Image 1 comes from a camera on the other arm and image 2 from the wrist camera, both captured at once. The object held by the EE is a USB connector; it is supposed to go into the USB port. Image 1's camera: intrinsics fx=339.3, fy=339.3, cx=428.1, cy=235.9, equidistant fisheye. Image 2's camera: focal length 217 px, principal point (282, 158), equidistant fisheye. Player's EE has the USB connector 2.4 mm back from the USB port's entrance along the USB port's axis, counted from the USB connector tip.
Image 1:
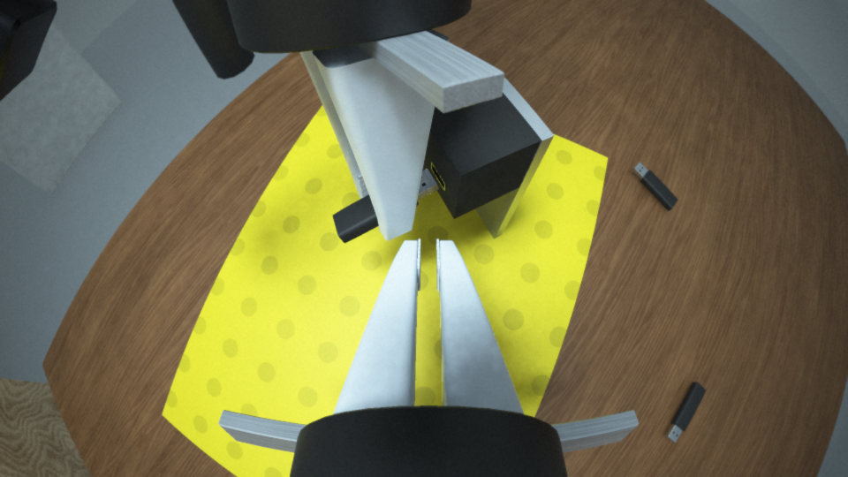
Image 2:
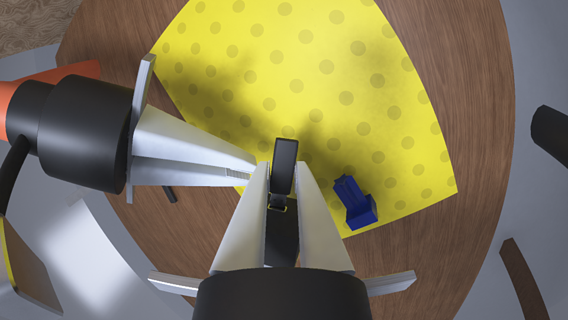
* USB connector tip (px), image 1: (433, 178)
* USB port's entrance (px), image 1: (438, 176)
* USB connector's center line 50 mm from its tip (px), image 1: (343, 226)
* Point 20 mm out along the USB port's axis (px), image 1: (400, 193)
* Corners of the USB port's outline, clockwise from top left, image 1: (431, 163), (444, 183), (444, 189), (431, 169)
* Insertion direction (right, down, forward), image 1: [0.89, -0.44, 0.15]
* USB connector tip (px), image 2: (277, 205)
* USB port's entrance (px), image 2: (277, 207)
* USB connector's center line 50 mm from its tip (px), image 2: (286, 143)
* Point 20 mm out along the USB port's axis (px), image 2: (278, 186)
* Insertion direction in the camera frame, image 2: [-0.07, 0.88, 0.46]
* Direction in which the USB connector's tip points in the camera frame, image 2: [-0.14, 0.94, 0.32]
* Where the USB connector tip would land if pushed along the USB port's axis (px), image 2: (277, 207)
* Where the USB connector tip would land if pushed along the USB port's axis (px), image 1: (438, 176)
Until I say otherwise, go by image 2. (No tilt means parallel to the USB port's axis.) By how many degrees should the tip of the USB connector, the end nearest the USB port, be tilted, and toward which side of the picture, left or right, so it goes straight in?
4.1° to the right
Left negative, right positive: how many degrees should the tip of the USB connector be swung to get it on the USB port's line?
4.1°
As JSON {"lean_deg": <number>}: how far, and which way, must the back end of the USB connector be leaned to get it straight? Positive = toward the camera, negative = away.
{"lean_deg": 9.0}
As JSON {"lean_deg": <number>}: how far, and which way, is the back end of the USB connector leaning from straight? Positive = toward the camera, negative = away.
{"lean_deg": -9.0}
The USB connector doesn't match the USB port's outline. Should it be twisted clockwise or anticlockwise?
clockwise
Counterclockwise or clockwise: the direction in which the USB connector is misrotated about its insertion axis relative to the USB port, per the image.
counterclockwise
